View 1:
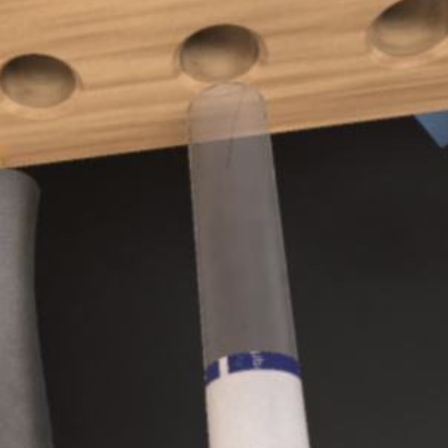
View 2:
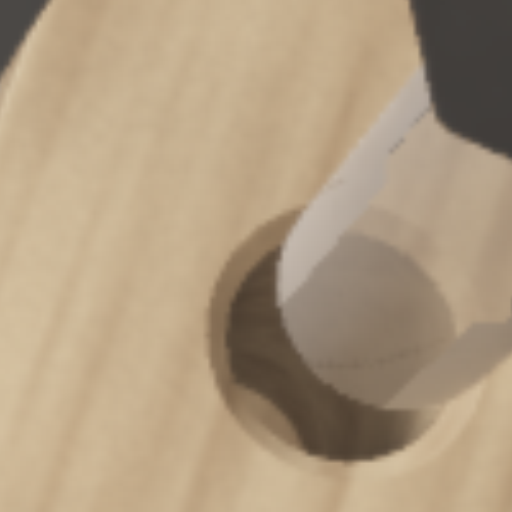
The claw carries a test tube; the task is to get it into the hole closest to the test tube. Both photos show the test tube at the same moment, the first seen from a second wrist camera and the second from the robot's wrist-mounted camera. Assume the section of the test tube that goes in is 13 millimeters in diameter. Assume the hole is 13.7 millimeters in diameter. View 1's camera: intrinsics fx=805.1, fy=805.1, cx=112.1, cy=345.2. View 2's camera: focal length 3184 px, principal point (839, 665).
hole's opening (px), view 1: (219, 61)
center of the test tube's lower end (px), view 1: (225, 107)
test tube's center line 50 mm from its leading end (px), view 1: (253, 389)
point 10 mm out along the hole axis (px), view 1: (224, 107)
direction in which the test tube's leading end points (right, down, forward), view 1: [-0.02, -0.91, 0.42]
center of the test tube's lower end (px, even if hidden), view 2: (392, 297)
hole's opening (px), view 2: (349, 341)
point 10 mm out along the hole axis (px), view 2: (390, 300)
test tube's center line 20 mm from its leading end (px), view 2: (487, 200)
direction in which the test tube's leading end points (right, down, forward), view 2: [-0.36, 0.13, 0.92]
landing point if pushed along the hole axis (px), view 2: (351, 337)
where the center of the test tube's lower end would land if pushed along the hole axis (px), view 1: (220, 61)

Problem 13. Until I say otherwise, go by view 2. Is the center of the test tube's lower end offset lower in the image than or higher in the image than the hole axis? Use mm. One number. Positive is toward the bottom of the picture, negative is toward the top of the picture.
-0.2

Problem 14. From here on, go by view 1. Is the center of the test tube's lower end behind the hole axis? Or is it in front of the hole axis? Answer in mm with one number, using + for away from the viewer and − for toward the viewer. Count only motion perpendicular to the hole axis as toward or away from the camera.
0.0

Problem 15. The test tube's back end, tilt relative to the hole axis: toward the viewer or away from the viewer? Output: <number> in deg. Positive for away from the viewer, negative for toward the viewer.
0
